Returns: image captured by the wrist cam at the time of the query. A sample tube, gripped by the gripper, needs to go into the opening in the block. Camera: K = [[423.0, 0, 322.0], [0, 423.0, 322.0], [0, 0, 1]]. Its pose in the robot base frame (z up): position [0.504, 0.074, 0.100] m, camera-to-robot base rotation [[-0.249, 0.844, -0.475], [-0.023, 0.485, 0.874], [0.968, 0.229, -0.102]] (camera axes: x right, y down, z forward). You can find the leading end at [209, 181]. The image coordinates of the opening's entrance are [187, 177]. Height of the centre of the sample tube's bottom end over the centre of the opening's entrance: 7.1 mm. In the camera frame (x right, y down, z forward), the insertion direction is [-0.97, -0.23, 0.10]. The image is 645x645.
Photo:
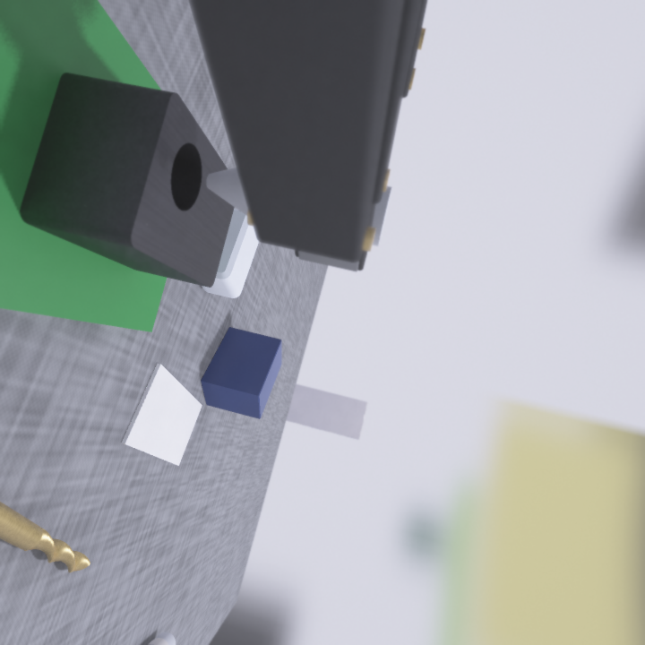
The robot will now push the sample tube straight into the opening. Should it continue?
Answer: Yes. It's lined up and straight, so push it straight in.
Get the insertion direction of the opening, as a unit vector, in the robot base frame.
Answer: [0.00, 0.00, -1.00]
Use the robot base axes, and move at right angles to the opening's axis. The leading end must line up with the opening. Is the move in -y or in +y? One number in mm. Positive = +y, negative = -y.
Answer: 0.5
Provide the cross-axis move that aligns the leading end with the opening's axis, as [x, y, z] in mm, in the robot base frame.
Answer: [0.1, 0.5, 0.0]
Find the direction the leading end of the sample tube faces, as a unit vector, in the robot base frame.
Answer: [0.00, 0.00, -1.00]
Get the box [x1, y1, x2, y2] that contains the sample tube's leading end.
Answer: [206, 173, 212, 188]
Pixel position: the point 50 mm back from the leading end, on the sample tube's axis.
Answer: [373, 214]
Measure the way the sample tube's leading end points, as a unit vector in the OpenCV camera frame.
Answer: [-0.97, -0.23, 0.10]
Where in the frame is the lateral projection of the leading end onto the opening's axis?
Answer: [209, 182]
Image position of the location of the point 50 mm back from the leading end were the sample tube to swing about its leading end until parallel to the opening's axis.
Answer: [373, 215]
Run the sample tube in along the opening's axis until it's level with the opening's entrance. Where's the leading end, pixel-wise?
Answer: [187, 176]
